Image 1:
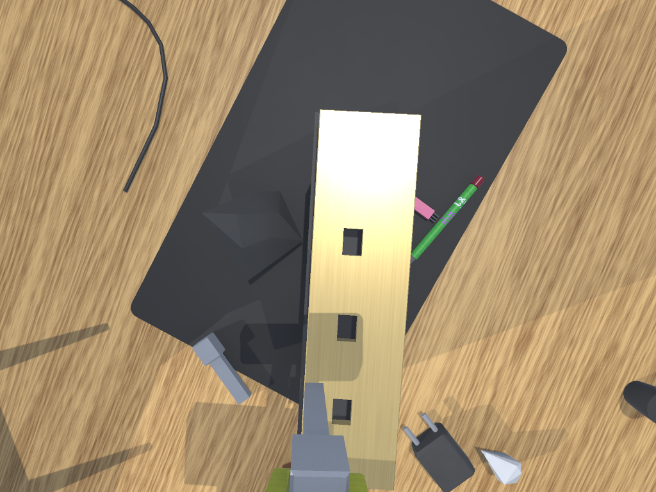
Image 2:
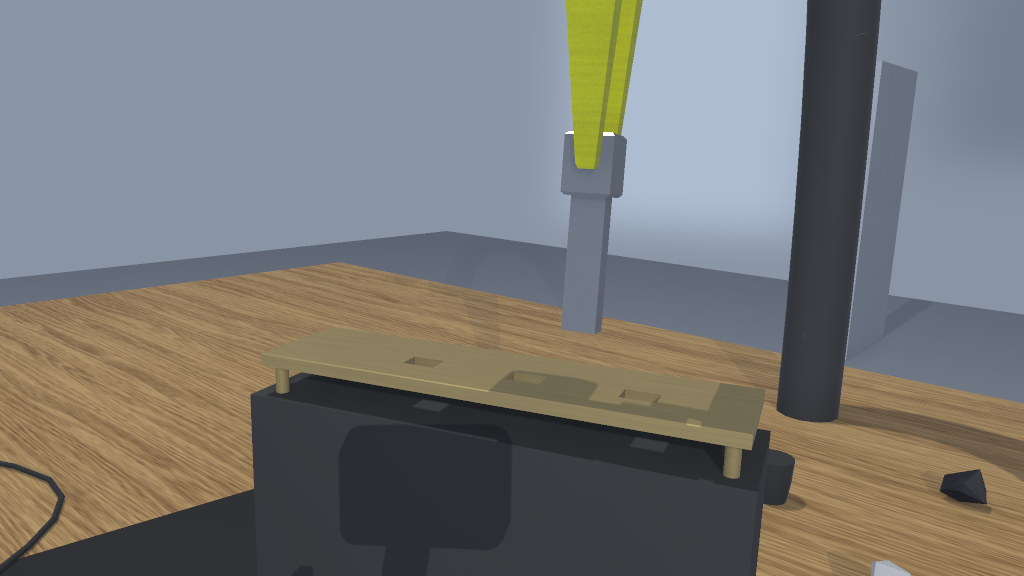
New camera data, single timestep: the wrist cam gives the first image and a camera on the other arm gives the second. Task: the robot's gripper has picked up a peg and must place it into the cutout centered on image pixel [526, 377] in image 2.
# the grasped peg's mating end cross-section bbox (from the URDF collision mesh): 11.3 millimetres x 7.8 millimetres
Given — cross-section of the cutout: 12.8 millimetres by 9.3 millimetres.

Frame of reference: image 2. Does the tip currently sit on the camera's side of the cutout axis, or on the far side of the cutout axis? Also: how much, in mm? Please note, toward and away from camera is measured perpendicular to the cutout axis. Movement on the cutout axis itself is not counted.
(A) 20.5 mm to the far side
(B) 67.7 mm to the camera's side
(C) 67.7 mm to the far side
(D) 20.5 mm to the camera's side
D
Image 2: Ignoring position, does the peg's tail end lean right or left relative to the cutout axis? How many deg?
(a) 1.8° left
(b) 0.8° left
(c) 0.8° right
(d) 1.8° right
d
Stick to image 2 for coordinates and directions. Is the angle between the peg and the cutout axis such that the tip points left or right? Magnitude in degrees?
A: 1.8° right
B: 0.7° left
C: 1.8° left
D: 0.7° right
C
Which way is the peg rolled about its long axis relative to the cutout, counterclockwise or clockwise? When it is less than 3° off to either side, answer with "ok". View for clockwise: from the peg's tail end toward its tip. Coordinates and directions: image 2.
ok
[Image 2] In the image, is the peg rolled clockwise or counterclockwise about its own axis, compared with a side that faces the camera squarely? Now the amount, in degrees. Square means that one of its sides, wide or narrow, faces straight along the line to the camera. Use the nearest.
Clockwise, 16.1°
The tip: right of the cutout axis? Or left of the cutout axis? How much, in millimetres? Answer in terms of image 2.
Right, 18.0 mm
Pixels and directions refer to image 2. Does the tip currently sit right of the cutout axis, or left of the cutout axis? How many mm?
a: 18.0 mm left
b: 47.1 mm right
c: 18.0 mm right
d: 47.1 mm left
c
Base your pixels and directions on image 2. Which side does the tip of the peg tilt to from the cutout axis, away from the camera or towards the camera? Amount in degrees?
Towards, 4.0°
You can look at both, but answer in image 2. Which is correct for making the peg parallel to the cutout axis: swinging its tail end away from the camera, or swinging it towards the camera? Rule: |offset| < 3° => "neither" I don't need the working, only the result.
Towards
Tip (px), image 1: (313, 395)
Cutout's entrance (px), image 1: (347, 328)
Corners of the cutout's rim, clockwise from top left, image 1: (338, 314), (357, 315), (356, 342), (336, 340)
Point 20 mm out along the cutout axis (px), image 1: (348, 340)
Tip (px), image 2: (581, 330)
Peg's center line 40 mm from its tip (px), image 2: (591, 206)
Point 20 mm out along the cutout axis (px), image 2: (527, 323)
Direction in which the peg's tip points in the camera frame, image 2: [-0.06, 0.99, 0.13]
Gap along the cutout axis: 23.7 mm
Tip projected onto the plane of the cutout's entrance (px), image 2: (577, 399)
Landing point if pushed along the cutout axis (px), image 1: (315, 374)
